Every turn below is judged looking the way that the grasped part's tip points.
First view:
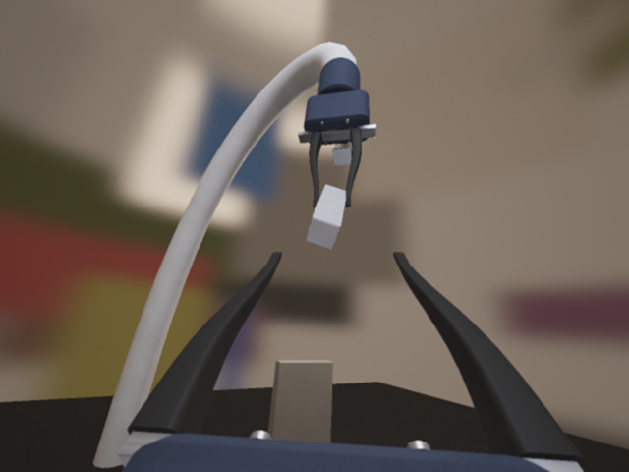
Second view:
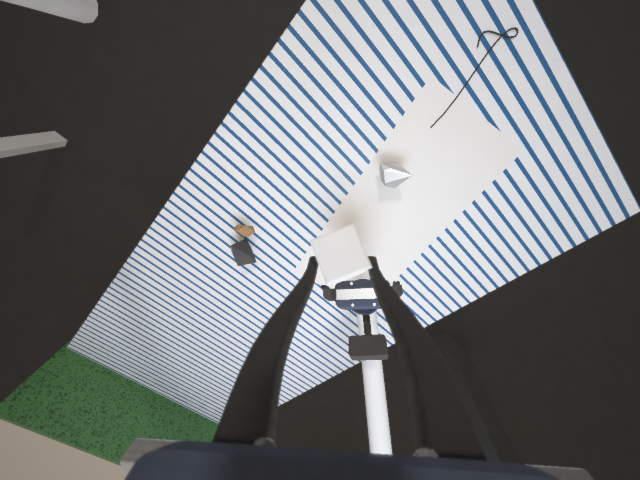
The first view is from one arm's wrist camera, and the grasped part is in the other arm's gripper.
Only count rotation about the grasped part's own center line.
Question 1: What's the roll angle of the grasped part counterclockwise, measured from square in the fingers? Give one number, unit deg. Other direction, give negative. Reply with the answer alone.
+22
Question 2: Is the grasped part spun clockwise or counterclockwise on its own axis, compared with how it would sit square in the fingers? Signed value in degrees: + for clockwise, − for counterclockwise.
-22
